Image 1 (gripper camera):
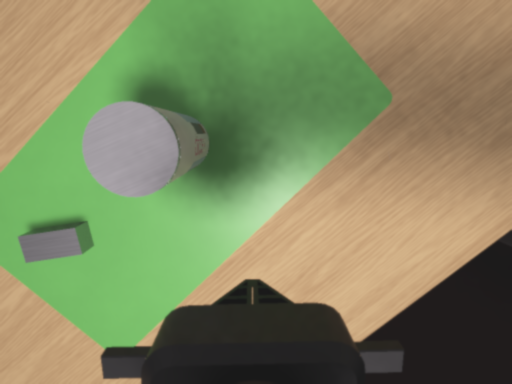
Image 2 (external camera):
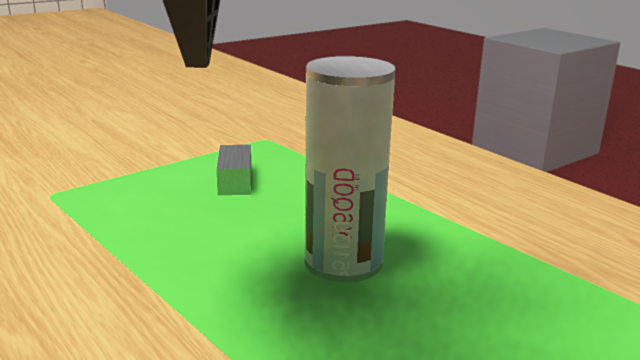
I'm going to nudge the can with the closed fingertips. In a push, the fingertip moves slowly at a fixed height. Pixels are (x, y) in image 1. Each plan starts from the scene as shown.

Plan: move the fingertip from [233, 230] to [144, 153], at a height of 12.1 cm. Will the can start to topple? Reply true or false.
true

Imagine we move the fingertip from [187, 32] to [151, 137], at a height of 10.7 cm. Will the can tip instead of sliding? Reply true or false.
true

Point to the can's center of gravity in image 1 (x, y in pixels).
[163, 145]
